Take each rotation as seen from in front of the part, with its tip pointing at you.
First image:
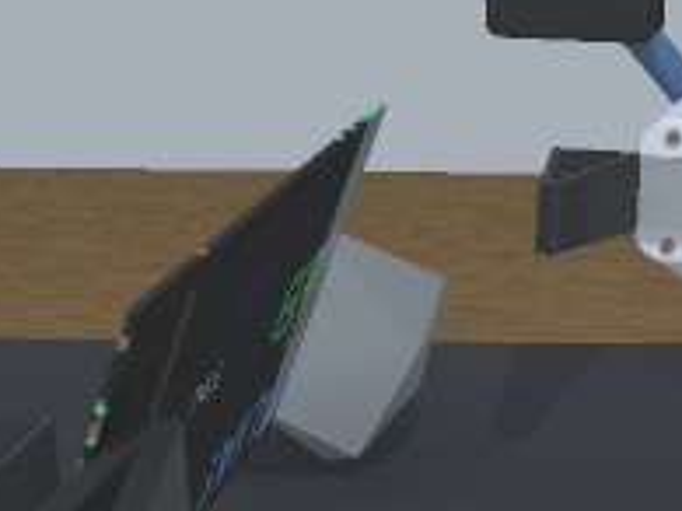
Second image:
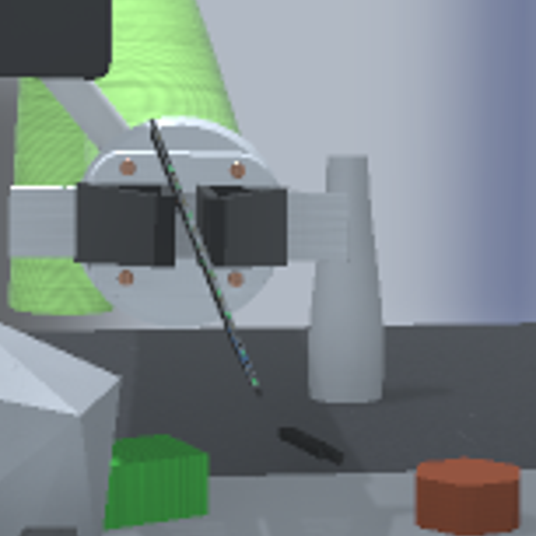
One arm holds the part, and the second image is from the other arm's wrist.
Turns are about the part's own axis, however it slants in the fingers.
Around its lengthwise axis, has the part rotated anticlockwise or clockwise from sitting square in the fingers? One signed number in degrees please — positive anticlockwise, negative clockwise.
+22
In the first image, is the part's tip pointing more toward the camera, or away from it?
away
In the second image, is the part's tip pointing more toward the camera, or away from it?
toward
